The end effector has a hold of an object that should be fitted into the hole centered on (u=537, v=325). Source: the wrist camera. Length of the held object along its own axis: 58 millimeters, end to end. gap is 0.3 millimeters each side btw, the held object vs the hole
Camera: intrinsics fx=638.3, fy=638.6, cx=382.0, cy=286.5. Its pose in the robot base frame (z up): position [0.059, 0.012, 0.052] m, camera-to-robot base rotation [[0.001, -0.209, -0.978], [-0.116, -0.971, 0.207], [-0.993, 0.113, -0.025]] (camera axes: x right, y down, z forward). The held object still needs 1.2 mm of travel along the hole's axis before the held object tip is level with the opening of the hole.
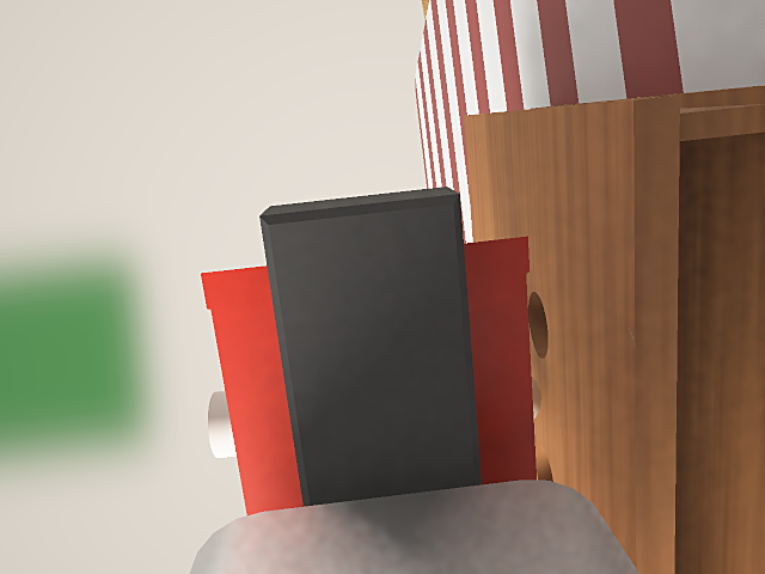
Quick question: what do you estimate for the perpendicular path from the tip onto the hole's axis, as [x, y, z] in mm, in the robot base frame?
[2.2, 12.2, 0.0]
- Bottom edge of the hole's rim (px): x=542, y=358
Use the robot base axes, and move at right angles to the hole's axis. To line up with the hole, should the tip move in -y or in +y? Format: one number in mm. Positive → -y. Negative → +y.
-12.2
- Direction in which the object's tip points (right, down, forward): [1.00, -0.09, 0.00]
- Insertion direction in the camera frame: [0.99, -0.11, 0.03]
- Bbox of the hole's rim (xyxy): [528, 291, 548, 358]
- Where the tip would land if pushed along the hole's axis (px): x=546, y=394
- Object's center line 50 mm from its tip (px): x=260, y=420
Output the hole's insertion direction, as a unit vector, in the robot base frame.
[0.00, 0.00, -1.00]
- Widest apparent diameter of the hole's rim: 68 px
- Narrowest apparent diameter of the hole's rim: 18 px
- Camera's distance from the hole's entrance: 11.8 cm
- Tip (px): x=539, y=395
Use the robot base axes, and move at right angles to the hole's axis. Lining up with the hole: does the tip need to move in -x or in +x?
+x
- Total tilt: 2 degrees
